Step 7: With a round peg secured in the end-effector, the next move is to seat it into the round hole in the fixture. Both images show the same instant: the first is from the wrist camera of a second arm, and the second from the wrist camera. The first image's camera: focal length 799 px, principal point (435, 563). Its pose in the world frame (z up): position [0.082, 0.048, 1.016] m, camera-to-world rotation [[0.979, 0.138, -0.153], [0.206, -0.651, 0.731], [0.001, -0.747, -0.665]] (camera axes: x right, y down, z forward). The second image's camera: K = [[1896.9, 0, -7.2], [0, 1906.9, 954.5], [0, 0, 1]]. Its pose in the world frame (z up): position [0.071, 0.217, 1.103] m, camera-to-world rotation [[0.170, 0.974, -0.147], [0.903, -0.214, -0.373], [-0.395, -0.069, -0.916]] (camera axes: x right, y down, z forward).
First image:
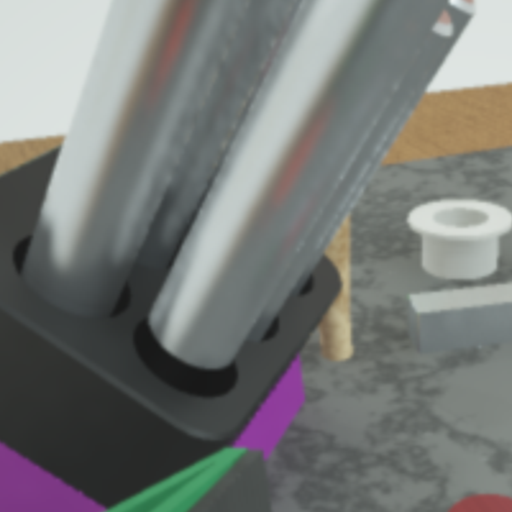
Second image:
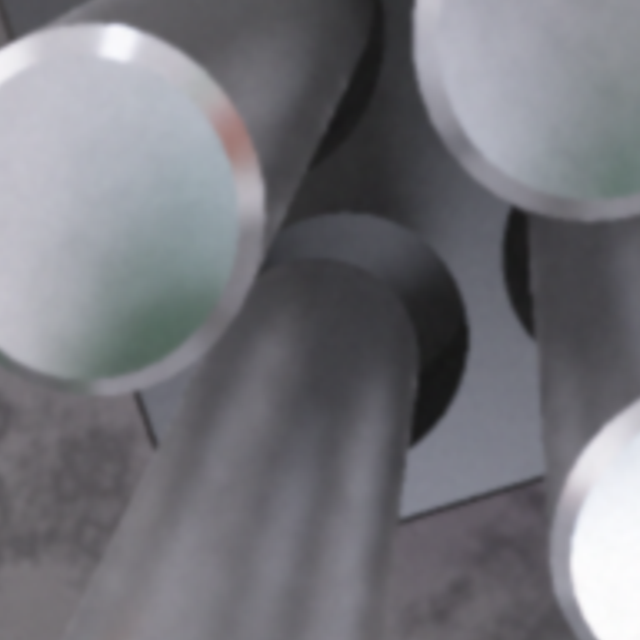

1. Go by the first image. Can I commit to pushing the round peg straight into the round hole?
Yes. It's lined up and straight, so guide it straight in.
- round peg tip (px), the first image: (191, 338)
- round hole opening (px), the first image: (187, 355)
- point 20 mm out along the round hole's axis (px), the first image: (225, 287)
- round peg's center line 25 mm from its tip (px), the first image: (241, 246)
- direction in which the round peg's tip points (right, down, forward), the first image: [-0.58, 0.53, 0.63]
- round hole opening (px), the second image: (338, 347)
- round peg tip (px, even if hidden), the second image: (313, 362)
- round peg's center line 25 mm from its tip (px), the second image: (288, 444)
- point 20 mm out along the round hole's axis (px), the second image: (322, 408)
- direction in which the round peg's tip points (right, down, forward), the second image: [0.22, -0.51, 0.83]
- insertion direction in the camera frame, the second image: [0.22, -0.51, 0.83]
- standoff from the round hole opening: 5.7 mm
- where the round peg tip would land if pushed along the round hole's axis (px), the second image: (318, 346)
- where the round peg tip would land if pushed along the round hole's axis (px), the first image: (181, 357)
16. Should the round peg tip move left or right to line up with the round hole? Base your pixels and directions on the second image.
right
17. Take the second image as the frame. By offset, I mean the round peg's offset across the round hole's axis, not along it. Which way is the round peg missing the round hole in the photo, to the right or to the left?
It's missing it to the left.
